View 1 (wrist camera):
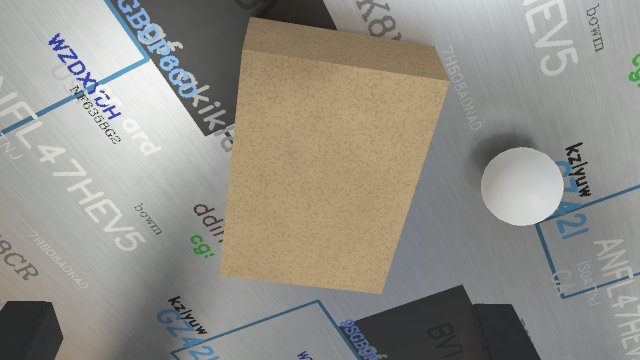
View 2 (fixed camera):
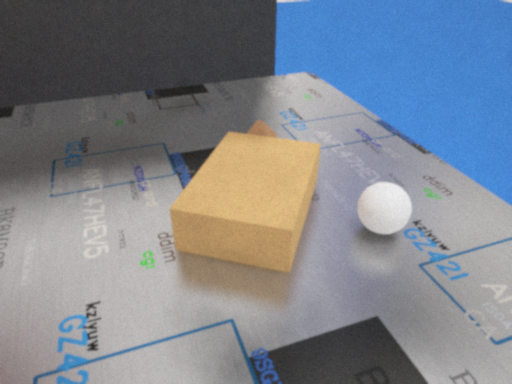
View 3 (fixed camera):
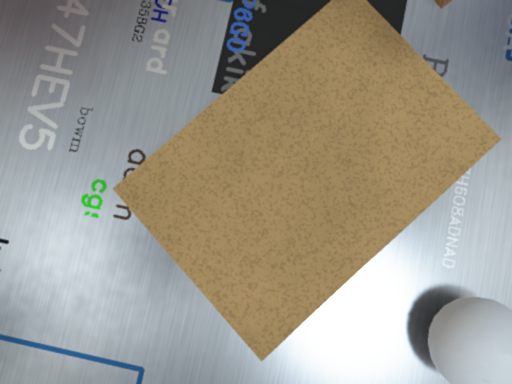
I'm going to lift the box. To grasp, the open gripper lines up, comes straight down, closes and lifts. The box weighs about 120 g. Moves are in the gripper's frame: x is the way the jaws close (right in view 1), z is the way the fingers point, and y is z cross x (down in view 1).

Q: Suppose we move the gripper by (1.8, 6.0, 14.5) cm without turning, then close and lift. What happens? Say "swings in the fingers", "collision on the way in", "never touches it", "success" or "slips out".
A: success

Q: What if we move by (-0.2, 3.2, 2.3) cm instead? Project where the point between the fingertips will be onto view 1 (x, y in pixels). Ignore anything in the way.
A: (263, 335)

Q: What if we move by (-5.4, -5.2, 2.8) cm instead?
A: (33, 78)

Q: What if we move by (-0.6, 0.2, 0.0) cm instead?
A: (240, 326)
